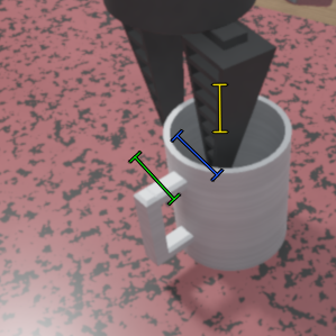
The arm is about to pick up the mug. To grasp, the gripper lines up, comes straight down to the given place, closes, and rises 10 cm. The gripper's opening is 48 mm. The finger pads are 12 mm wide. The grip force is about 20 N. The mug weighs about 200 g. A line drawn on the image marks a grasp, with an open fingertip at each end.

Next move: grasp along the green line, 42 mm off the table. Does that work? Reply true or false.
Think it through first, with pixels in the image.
Open fingertips: (135, 157) and (174, 199)
Way in: a finger hits the mug at (166, 146).
Answer: false
